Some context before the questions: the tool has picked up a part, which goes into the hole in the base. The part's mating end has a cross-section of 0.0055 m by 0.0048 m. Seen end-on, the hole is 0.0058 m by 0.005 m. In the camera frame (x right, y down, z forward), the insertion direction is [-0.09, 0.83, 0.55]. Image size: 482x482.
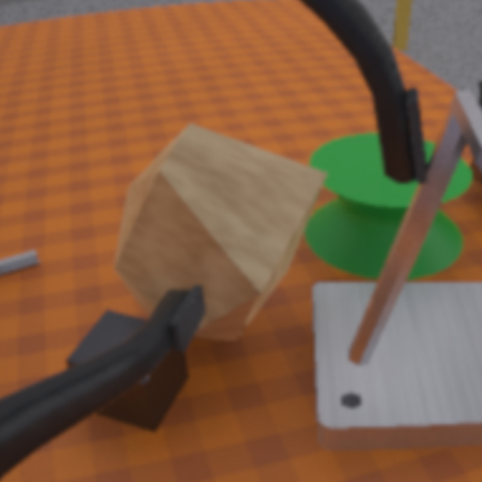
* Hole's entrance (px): x=351, y=400
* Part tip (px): x=357, y=358
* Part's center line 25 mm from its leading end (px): x=395, y=273
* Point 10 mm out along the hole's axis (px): x=353, y=370
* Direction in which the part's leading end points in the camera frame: [-0.34, 0.80, 0.49]
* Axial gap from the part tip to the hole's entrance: 11.7 mm
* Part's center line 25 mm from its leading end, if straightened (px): x=364, y=270
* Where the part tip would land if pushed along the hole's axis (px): x=354, y=394
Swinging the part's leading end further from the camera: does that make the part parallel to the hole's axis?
Yes
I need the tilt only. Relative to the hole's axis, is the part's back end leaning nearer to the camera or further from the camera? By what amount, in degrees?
2.1 deg further
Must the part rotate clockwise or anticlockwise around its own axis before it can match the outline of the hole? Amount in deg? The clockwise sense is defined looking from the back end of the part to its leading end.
Unclear from this view: somewhere between 24.0 deg clockwise and 12.0 deg anticlockwise. A closer look or another angle would help.
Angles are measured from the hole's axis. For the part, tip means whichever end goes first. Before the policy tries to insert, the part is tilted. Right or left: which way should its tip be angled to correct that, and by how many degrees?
Right, 14.7 degrees
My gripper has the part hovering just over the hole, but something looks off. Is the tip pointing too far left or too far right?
Too far left.
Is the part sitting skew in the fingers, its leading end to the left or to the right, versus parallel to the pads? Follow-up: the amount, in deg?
27.1 deg left
